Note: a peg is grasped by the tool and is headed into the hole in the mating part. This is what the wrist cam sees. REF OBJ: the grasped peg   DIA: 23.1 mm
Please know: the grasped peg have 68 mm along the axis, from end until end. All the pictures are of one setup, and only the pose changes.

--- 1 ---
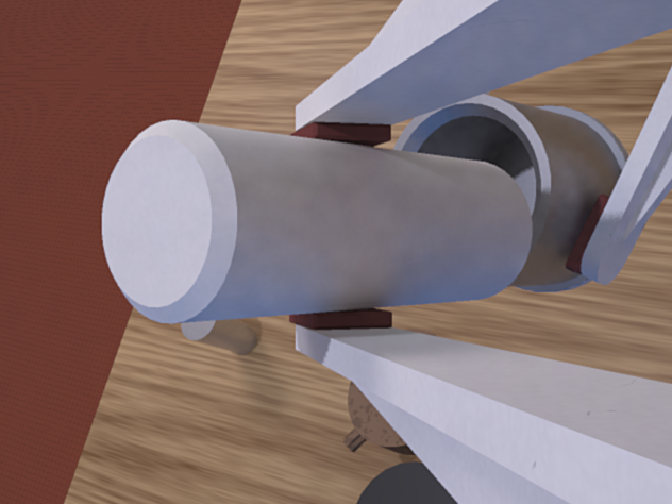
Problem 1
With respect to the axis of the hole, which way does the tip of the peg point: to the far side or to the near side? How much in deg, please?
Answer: 0°
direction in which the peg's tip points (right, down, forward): [0.64, 0.03, 0.77]

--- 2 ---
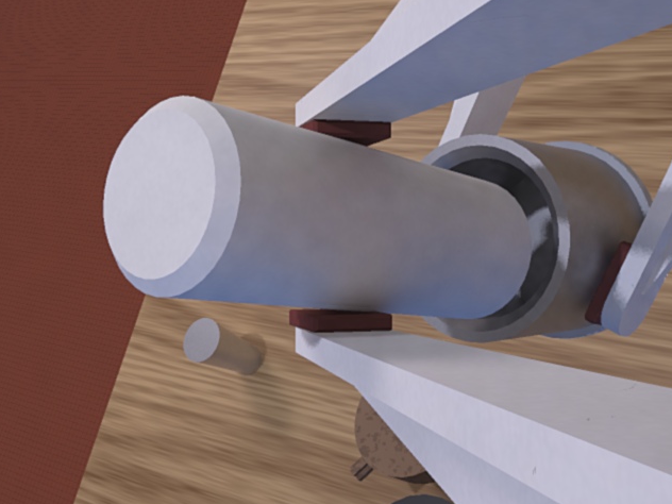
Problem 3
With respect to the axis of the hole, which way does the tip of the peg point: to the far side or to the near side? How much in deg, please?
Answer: 0°
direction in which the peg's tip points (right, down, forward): [0.64, 0.12, 0.76]

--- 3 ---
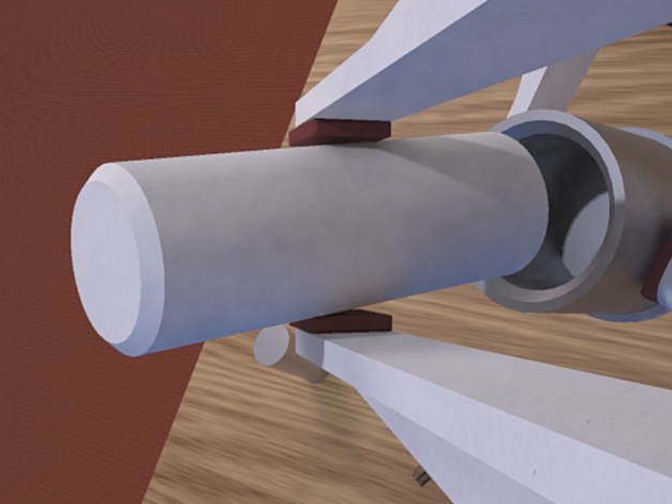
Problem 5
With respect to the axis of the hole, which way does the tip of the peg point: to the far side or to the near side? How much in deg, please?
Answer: near side, 6°
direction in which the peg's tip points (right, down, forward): [0.79, -0.11, 0.61]

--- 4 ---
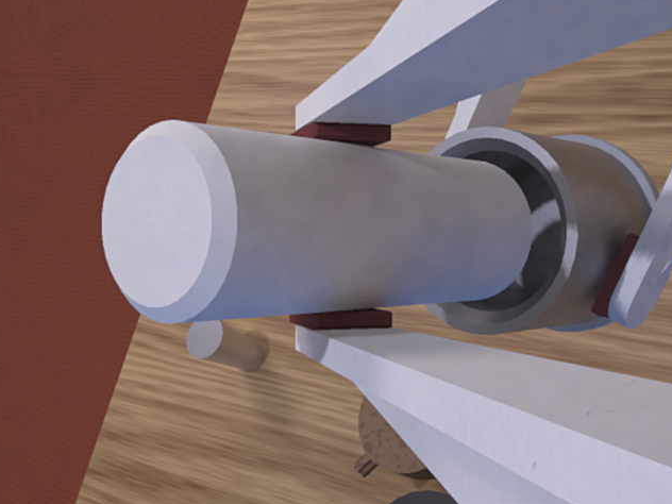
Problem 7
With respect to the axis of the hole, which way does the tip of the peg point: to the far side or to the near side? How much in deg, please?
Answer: 0°
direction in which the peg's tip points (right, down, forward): [0.64, 0.03, 0.77]

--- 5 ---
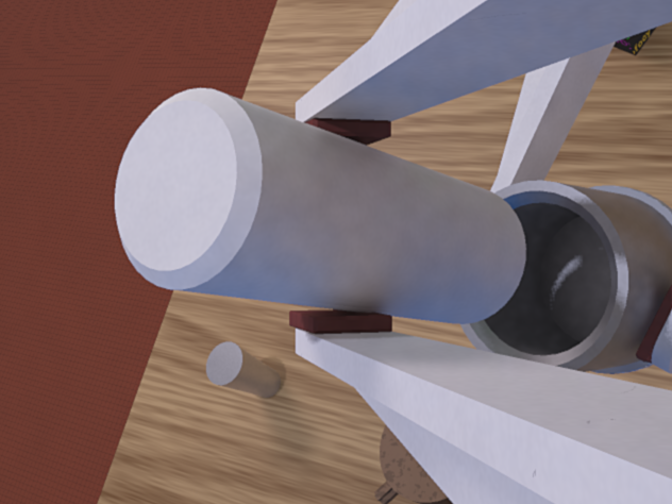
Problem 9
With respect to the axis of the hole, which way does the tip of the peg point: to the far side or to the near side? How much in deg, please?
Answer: far side, 3°
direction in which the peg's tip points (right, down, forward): [0.59, 0.15, 0.79]

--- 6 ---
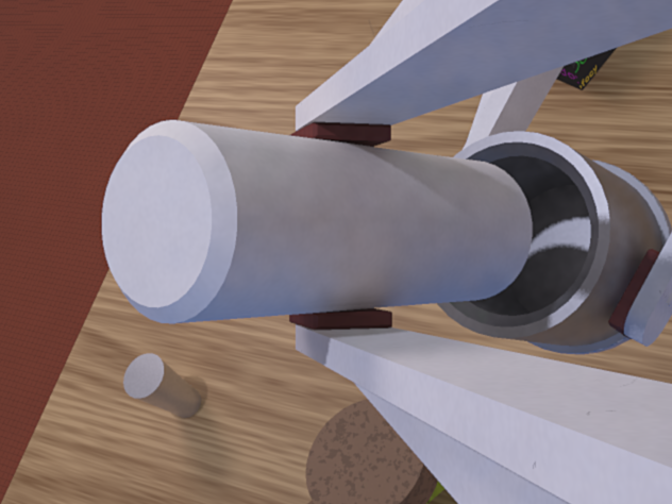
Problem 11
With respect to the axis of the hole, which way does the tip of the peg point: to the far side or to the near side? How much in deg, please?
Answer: near side, 4°
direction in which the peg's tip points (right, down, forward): [0.64, 0.03, 0.77]
